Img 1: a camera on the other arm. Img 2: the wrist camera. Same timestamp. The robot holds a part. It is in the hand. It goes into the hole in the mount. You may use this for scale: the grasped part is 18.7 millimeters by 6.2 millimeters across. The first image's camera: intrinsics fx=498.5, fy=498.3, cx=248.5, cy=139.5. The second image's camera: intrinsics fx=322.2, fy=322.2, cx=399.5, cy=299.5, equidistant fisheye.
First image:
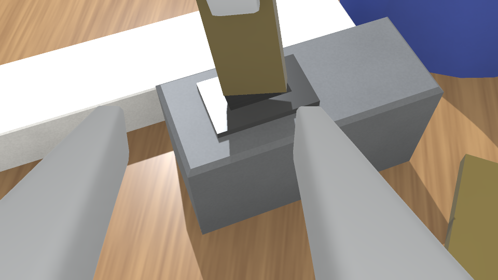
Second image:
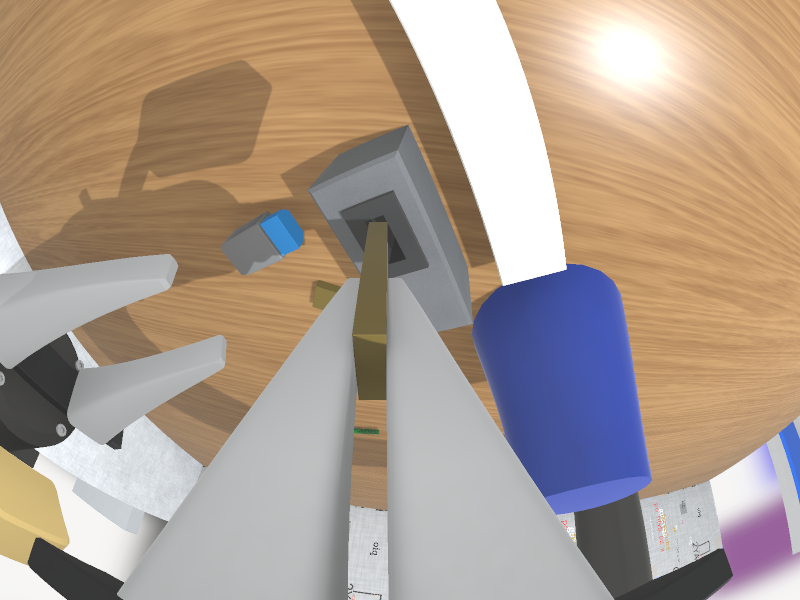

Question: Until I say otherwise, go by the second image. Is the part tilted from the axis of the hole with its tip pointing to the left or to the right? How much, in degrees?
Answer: left, 5 deg
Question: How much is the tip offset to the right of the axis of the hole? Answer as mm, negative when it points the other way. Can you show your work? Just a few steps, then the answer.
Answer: Tip at [378, 246], hole at [386, 240]
Gap along the axis ≈ 4.8 mm
Pushed straight in, it lands at [380, 239]
Its miss has a component of 5.6 px to the left
Scale that way ≈ 2.75 px/mm
Offset = 5.6 / 2.75 = 2.0 mm
So: -2.0
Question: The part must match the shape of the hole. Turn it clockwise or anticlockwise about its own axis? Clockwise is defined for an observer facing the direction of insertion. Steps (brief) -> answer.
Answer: Across its tip, its midline runs from [369, 246] to [387, 246]
Matched to the hole, that would run from [370, 250] to [386, 243]
So it's rolled about 25° clockwise
So: anticlockwise
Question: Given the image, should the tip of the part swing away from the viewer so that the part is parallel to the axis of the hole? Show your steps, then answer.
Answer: Tip at [378, 246]
50 mm back along its center line: [372, 341]
If it were straight, that would be at [346, 363]
The difference has a component of 23.7 px toward the viewer
At about 2.58 px/mm, that's 23.7 / 2.58 = 9.2 mm
Its rear end leans asin(9.2 / 50) = 11° that way, so its tip points away from the viewer
So: no
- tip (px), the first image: [255, 87]
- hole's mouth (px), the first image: [257, 91]
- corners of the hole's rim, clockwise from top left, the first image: [222, 92], [282, 73], [291, 91], [230, 110]
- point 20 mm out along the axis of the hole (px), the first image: [256, 46]
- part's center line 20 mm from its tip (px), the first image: [243, 33]
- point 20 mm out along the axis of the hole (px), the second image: [377, 274]
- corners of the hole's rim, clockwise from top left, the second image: [364, 221], [383, 214], [406, 259], [388, 264]
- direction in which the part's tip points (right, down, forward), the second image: [-0.03, -0.55, 0.83]
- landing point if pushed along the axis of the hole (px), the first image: [255, 96]
